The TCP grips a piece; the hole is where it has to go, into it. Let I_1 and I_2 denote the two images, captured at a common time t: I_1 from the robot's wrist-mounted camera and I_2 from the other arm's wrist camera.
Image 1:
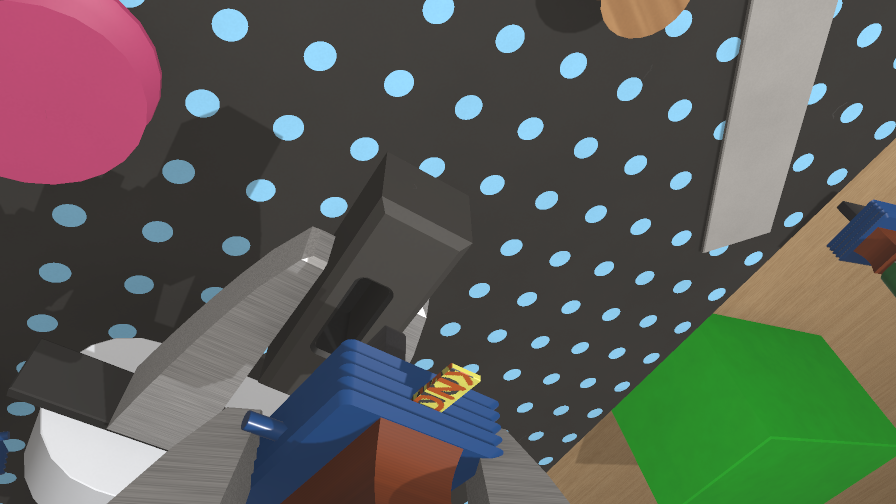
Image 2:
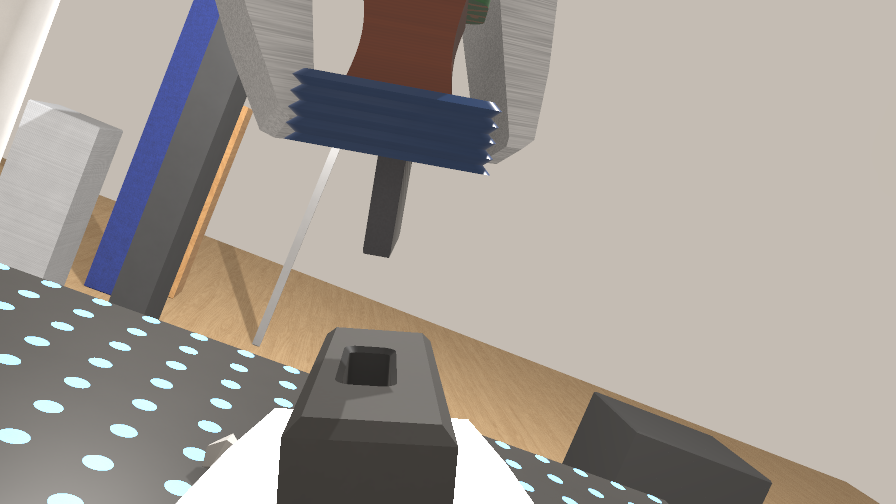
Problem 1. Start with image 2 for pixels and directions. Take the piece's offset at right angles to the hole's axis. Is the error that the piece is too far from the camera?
Yes

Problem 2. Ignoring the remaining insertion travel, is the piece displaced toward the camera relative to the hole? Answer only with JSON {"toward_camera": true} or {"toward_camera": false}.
{"toward_camera": false}

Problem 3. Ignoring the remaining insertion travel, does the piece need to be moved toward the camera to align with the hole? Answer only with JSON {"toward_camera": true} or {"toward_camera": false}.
{"toward_camera": true}

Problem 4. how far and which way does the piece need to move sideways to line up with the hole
1 mm left

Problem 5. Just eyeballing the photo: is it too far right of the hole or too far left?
It's too far right.

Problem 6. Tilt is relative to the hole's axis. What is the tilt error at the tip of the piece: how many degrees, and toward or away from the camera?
6° away from the camera

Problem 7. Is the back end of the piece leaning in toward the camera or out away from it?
toward

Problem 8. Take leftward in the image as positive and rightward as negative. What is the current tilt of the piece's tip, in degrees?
5°

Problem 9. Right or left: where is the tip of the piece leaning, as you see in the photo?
left
